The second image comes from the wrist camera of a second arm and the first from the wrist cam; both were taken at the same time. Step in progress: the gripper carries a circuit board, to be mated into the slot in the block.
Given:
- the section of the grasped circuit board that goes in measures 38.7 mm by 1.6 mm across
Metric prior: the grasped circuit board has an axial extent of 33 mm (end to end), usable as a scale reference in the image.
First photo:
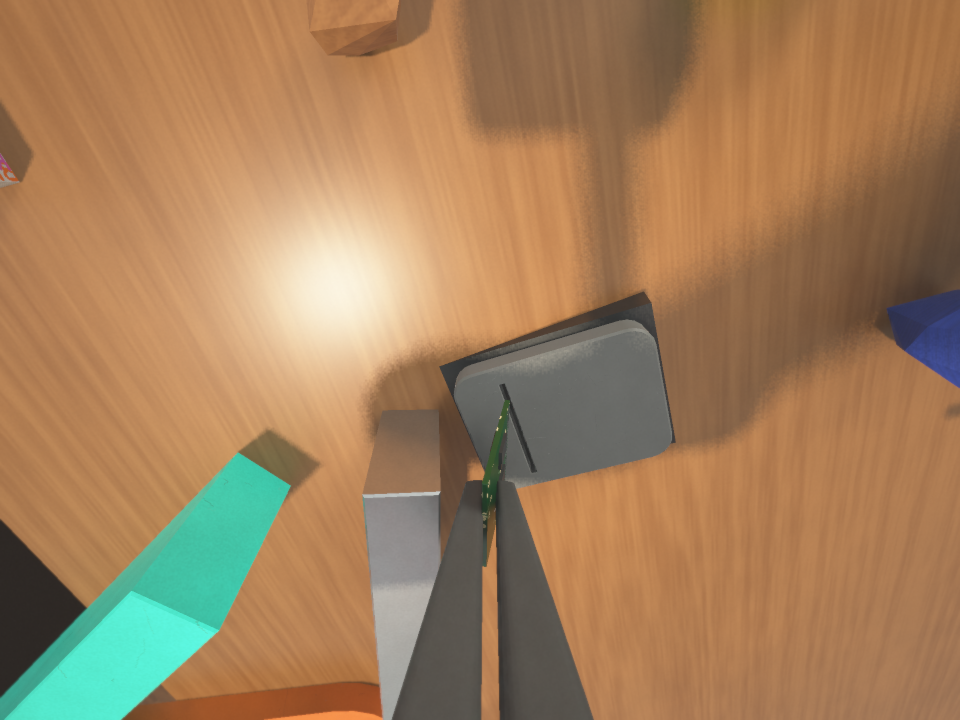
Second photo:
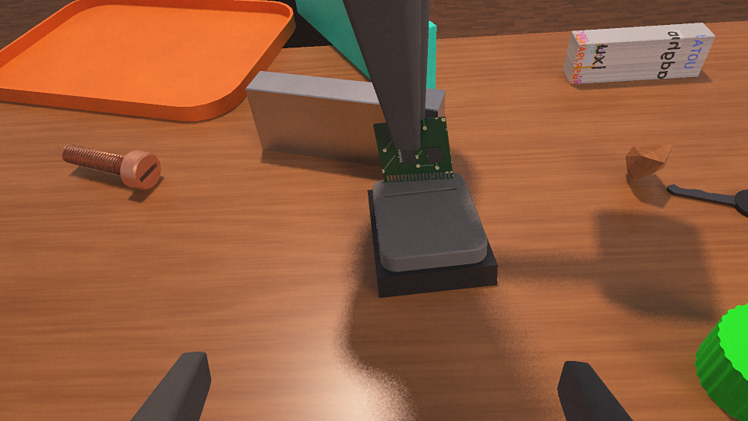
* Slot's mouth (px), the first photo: (518,431)
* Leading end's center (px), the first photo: (505,443)
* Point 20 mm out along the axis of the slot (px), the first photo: (521,469)
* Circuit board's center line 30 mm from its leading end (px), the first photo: (486,519)
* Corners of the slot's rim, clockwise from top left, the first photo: (498,385), (504,383), (536,472), (531,473)
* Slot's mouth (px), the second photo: (420,192)
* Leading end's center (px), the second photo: (418,180)
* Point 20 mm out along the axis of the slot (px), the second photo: (419,160)
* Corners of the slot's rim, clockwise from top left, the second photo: (384,195), (455,187), (456,189), (384,197)
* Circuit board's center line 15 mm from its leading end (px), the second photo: (414,154)
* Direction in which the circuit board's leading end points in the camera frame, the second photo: [0.19, 0.90, 0.40]
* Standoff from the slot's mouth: 5 mm
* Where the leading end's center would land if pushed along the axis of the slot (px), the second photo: (418,187)
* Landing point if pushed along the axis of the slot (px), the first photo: (505,435)
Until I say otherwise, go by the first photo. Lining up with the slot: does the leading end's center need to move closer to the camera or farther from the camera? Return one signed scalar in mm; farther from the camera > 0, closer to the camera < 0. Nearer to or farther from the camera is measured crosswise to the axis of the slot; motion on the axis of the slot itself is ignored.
-1
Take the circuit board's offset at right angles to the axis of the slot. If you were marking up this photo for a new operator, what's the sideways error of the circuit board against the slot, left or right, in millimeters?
Left, 5 mm
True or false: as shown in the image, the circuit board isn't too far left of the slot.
False
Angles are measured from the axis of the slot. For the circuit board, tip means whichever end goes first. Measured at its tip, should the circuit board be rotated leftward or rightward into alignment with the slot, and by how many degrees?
Leftward, 11°
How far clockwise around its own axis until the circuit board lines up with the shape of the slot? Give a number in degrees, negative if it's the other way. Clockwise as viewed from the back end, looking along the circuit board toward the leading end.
-20
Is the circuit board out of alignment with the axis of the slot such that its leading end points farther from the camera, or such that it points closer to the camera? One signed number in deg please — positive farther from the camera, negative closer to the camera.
-9
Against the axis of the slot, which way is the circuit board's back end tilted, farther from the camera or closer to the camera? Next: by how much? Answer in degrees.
Farther, 9°
